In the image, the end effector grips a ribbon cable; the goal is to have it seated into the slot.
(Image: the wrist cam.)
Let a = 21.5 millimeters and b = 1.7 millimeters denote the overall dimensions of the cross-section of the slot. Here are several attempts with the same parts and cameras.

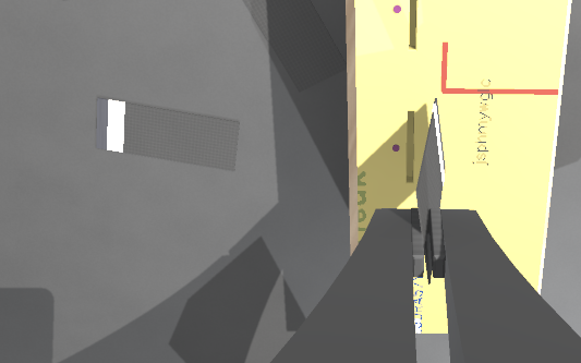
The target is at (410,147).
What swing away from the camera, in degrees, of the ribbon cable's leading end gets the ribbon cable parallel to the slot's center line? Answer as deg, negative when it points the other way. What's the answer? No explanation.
-2
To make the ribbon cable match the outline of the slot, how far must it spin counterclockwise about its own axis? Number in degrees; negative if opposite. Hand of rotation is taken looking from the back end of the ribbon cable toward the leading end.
-8
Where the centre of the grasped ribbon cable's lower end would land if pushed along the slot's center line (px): (439,127)
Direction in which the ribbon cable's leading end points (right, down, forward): [0.13, -0.35, 0.93]

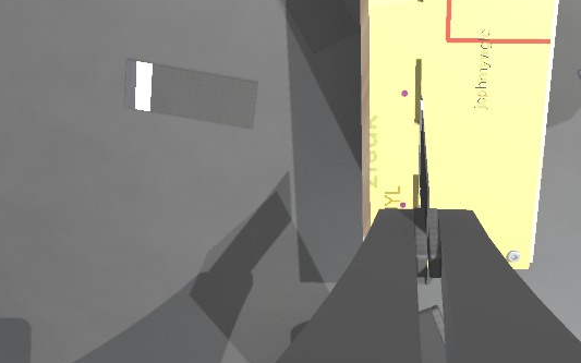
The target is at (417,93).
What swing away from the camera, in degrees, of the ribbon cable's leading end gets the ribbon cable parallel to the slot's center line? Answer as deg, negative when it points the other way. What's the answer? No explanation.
0
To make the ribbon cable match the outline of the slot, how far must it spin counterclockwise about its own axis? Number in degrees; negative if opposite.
0
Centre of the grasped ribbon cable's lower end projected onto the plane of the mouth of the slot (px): (417,93)
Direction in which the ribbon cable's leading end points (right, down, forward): [0.02, -0.37, 0.93]

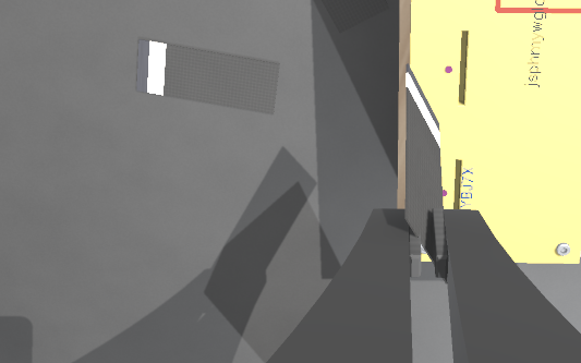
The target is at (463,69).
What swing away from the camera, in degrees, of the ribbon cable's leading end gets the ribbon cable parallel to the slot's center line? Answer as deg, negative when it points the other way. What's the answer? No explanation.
+15
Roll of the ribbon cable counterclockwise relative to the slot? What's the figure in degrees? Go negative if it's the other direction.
+25
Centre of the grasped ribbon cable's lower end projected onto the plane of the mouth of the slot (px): (421,74)
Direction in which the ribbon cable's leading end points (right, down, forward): [0.03, -0.60, 0.80]

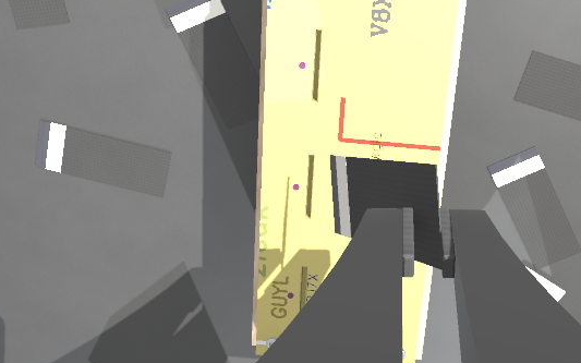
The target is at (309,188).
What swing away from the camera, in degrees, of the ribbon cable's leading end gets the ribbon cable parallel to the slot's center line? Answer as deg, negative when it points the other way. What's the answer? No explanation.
-26
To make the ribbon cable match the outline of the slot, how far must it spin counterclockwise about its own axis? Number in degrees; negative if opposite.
-5
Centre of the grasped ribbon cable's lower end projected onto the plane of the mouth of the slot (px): (342,153)
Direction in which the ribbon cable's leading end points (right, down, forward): [-0.47, 0.02, 0.88]

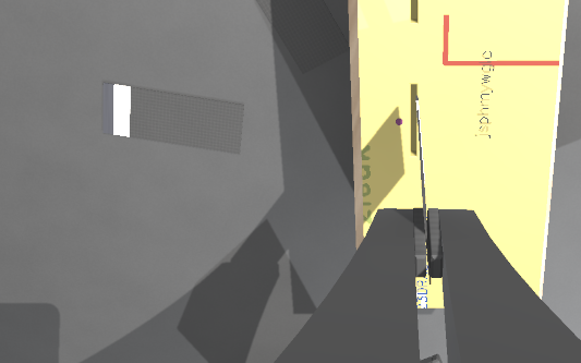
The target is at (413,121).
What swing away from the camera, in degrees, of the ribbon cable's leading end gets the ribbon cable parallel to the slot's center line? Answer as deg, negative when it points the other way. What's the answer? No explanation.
0
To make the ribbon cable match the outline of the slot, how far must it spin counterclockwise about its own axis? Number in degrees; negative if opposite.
-5
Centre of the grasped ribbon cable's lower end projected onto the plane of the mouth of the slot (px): (419,118)
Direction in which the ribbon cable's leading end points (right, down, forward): [0.02, -0.37, 0.93]

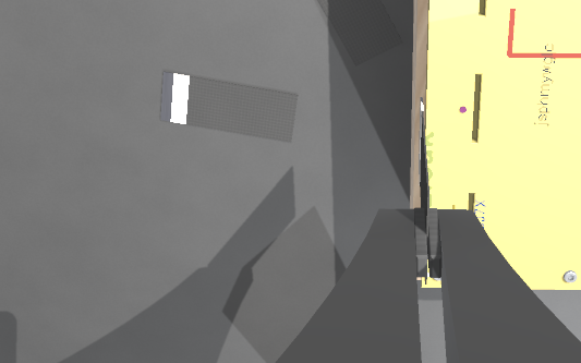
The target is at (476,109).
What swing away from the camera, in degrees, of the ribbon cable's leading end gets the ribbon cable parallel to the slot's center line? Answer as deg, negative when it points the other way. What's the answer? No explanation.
-1
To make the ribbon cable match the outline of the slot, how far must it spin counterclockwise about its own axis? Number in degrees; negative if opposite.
0
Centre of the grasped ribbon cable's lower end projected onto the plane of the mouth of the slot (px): (418,105)
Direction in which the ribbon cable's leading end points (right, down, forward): [0.02, -0.36, 0.93]

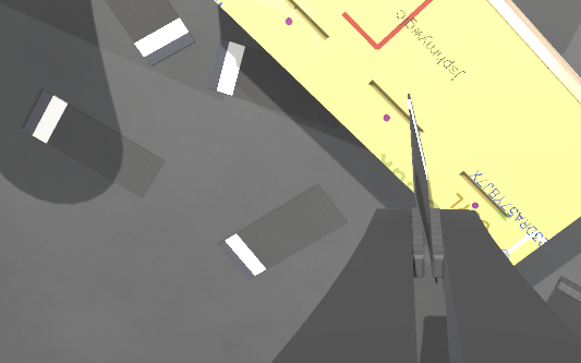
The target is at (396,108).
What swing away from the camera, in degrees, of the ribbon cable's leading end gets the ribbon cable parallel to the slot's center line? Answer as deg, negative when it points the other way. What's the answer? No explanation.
+2
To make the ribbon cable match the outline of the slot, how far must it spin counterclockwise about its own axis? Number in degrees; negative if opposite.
+31
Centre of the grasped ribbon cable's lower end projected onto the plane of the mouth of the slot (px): (416,107)
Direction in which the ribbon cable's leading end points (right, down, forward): [0.00, -0.39, 0.92]

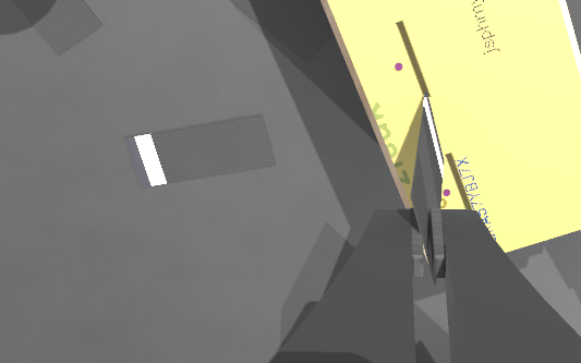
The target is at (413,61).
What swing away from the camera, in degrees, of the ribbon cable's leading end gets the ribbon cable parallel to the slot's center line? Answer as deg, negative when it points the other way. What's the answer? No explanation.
+2
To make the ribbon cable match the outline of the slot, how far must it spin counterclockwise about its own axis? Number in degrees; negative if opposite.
+6
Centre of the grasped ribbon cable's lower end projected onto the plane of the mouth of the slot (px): (434,124)
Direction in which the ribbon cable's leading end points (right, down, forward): [0.10, -0.40, 0.91]
